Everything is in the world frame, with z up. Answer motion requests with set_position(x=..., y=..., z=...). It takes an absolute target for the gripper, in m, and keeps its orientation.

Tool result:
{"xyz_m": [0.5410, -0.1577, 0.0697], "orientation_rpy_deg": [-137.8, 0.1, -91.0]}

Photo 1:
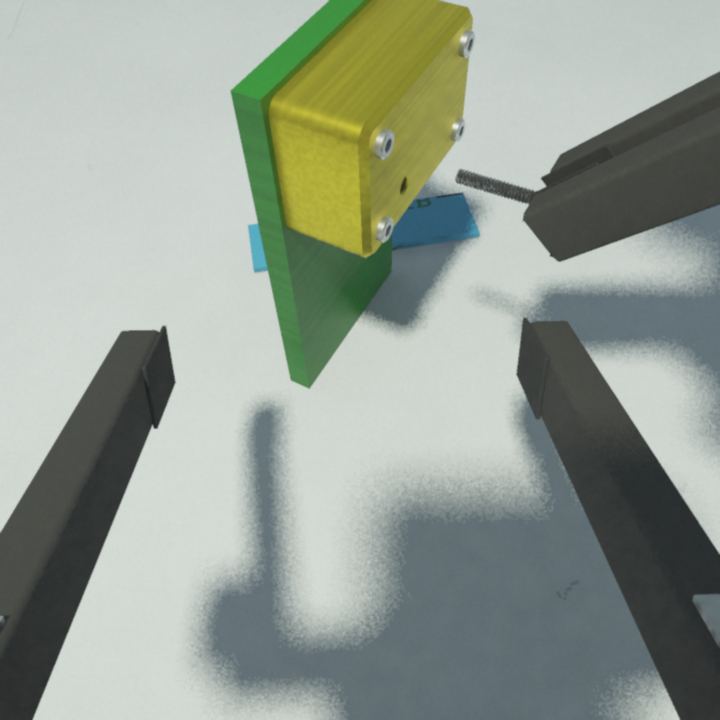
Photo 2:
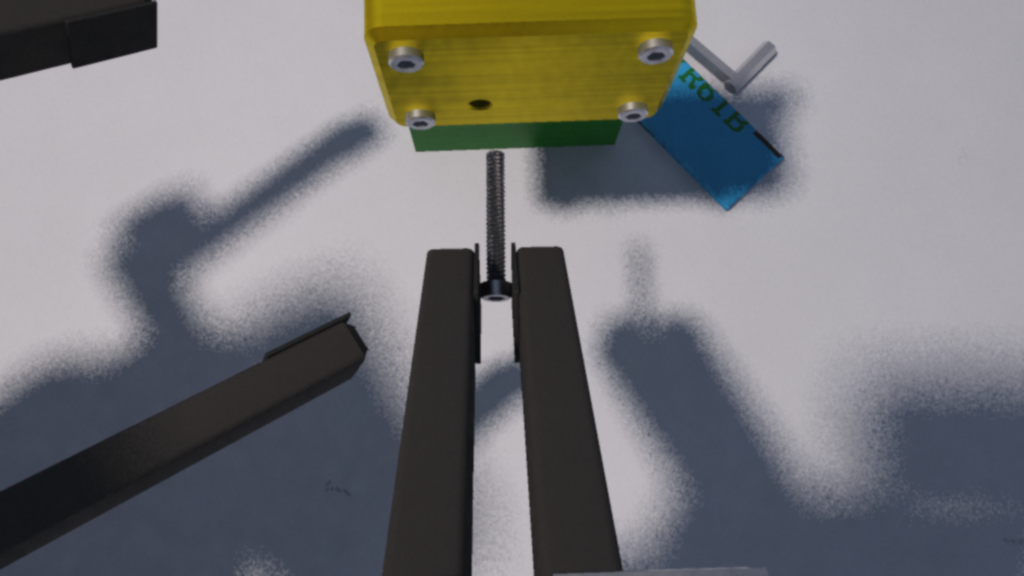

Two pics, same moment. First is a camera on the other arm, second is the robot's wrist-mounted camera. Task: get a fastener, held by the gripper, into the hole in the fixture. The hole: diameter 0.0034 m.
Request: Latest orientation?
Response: [-137.8, 0.1, -91.0]
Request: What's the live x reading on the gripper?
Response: 0.5410 m
